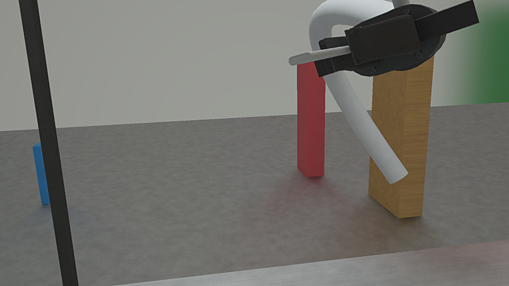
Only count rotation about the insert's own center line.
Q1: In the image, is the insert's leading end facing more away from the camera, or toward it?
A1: Toward
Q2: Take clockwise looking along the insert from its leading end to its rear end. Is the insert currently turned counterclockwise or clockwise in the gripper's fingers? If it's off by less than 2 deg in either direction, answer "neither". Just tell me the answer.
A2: Clockwise
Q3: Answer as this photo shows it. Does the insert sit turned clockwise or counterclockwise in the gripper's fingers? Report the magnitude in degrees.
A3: 5 deg clockwise
